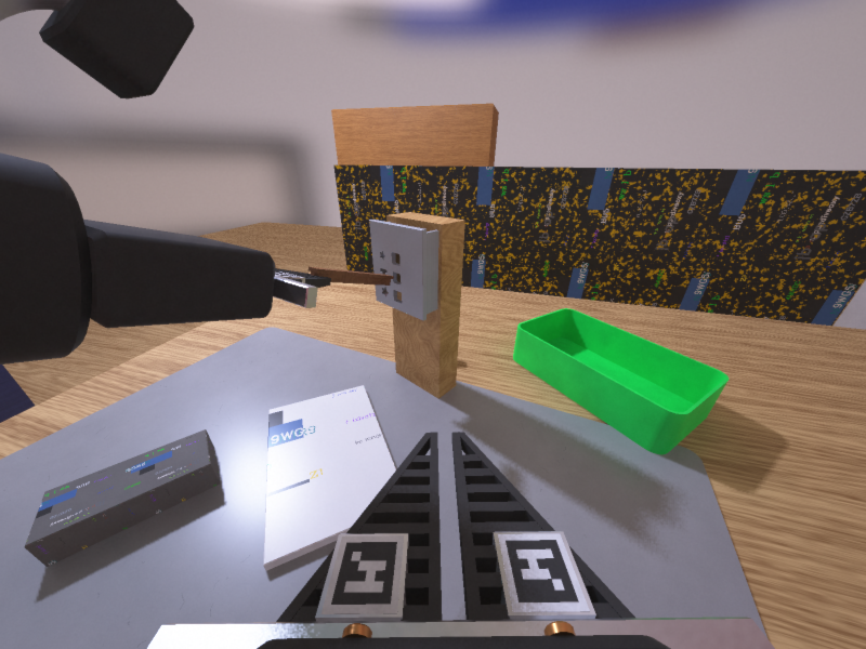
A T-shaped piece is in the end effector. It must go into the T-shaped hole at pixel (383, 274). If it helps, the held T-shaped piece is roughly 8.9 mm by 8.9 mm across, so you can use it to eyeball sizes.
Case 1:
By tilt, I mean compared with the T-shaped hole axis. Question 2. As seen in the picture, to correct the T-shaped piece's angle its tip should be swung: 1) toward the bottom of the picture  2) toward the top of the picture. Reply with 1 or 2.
2
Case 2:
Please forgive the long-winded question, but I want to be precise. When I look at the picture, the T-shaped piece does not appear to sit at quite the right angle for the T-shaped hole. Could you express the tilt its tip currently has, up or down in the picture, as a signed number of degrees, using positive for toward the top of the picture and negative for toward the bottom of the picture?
-13°
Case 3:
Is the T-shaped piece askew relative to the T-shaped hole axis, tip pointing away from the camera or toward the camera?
away
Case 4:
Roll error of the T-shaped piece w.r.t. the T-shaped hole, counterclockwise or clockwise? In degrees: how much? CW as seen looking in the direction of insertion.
Unclear from this view: probably between 28° clockwise and 17° counterclockwise. A closer look or another angle would help.
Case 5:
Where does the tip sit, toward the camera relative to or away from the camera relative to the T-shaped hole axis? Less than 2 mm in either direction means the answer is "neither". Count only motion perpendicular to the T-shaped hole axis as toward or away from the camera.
toward
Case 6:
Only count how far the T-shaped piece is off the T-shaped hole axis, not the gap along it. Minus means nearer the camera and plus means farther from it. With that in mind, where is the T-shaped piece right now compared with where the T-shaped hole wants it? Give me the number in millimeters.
-11.9 mm
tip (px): (389, 280)
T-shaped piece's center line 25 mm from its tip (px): (370, 278)
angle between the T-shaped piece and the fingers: 0°
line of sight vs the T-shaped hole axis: 54°
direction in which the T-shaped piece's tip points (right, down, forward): [0.48, -0.08, 0.87]
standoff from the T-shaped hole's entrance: 5.0 mm
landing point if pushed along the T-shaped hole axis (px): (393, 278)
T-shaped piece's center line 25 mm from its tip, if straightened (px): (366, 287)
